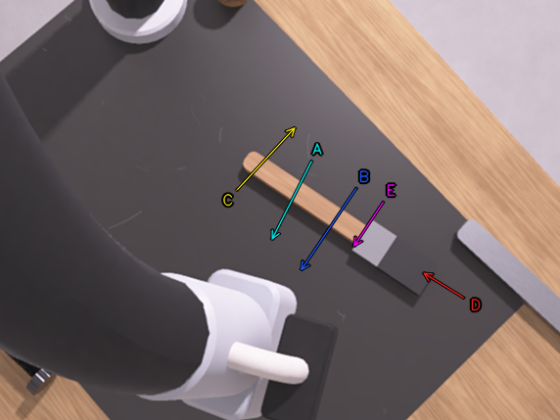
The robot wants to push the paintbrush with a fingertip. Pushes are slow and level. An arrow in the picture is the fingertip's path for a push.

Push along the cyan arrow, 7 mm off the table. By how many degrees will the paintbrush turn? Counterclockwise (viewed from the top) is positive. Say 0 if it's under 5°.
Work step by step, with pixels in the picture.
The push goes from (311, 161) to (272, 238).
In the picture, it goes mostly down.
The center of mass is at (348, 227).
The push's line passes left of the center of mass.
Pushing down, left of the center of mass, turns it counterclockwise.
Answer: 34
